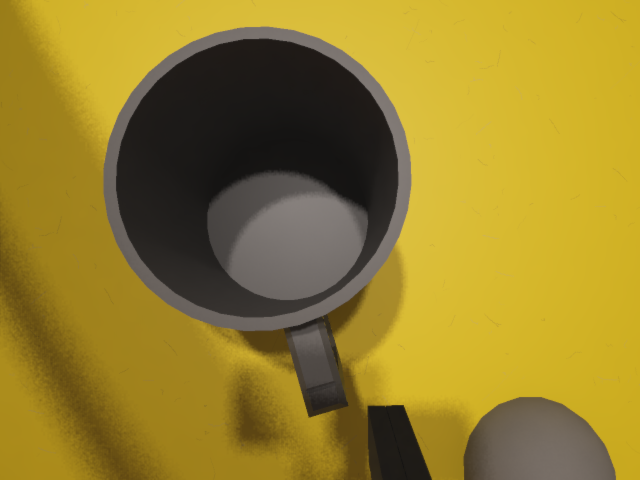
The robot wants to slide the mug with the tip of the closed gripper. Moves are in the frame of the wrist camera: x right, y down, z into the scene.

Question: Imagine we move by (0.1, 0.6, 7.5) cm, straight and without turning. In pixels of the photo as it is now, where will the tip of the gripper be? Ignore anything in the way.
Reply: (364, 374)

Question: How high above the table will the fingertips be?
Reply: 1.3 cm

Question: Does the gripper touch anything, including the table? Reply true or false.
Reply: false
